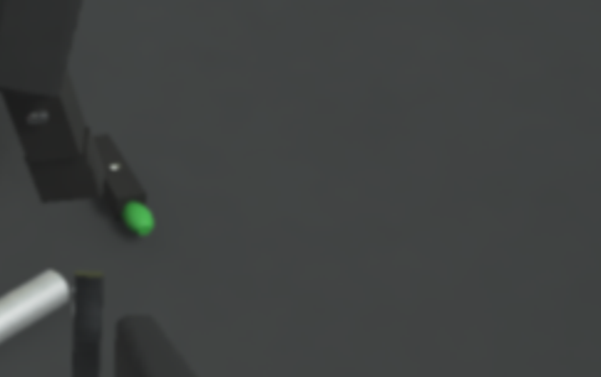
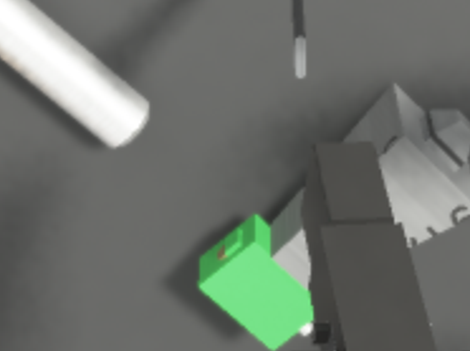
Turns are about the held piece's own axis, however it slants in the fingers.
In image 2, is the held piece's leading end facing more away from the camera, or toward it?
Away
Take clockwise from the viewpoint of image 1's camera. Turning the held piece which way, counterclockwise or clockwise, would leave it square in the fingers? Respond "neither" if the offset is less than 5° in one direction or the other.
Counterclockwise
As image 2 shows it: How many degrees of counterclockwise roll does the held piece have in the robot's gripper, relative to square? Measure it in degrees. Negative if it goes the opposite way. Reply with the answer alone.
-9.2
